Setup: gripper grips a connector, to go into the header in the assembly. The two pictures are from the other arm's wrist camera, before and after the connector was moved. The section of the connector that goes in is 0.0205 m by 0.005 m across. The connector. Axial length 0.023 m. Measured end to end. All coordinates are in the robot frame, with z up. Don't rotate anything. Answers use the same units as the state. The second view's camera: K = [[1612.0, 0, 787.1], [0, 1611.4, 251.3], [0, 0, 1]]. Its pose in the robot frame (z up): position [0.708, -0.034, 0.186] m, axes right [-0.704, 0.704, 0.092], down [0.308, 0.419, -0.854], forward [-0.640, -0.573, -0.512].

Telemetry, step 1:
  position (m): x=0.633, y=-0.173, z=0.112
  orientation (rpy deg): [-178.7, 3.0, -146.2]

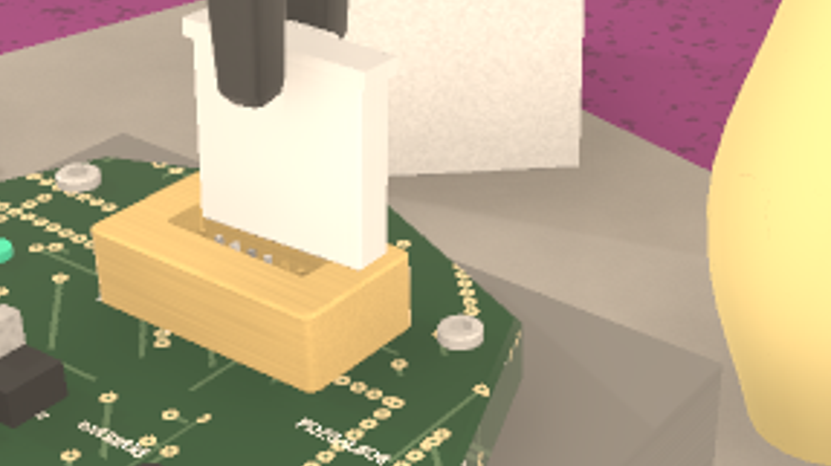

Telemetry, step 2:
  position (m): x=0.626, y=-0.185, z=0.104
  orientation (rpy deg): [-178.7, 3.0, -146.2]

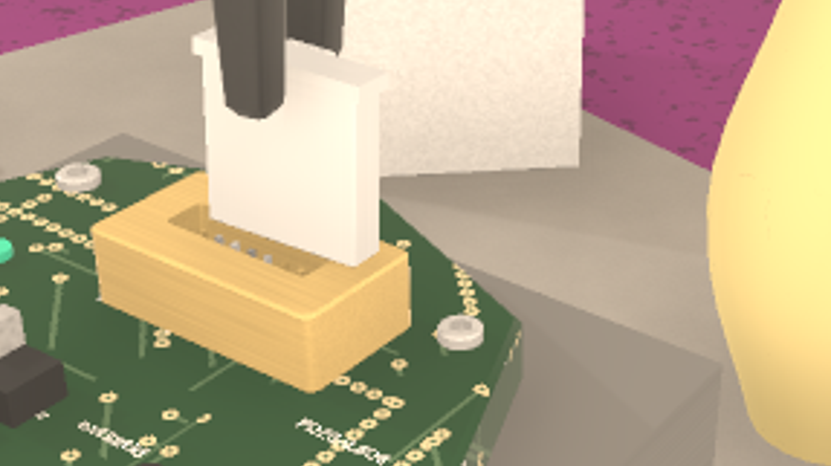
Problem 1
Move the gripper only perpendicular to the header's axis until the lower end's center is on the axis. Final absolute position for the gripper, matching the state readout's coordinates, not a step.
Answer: x=0.630, y=-0.188, z=0.104
